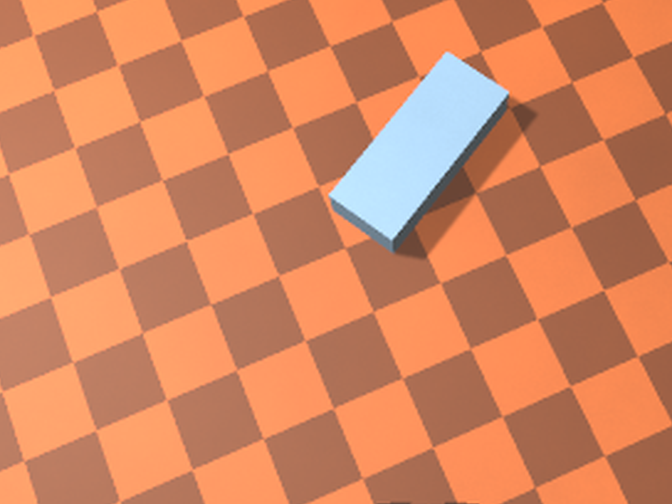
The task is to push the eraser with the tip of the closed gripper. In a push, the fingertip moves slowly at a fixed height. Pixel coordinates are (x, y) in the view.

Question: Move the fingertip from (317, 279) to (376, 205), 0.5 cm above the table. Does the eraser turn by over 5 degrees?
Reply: No
